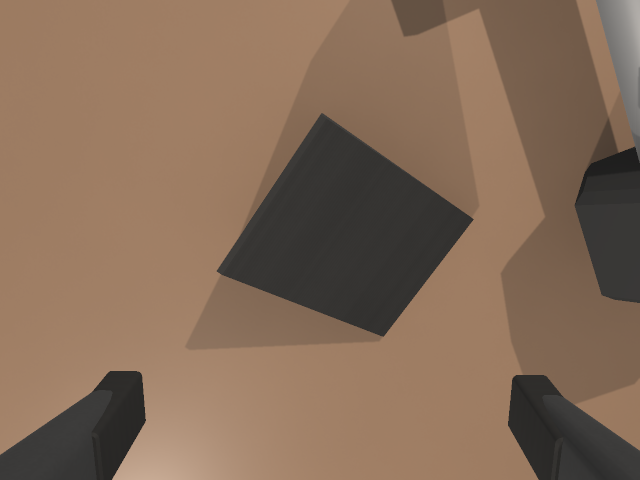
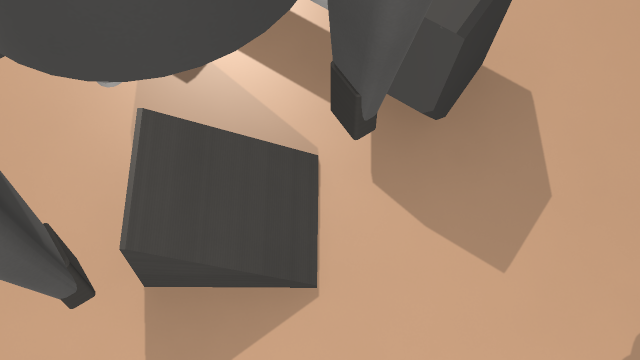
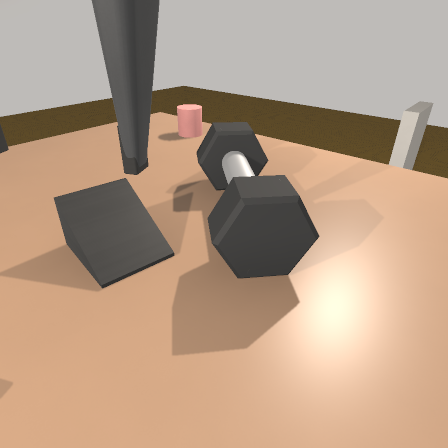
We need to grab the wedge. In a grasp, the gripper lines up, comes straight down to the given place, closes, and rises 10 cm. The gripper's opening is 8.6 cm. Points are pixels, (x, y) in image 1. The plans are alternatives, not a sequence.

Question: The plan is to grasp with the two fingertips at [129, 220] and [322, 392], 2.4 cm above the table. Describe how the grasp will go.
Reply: The fingers miss it, and close on air.

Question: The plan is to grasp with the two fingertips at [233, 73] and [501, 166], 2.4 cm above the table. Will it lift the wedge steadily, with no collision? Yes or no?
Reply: No

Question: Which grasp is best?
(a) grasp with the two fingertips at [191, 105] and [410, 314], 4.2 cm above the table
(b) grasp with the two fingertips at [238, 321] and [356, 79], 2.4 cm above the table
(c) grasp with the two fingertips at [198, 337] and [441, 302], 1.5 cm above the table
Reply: (b)
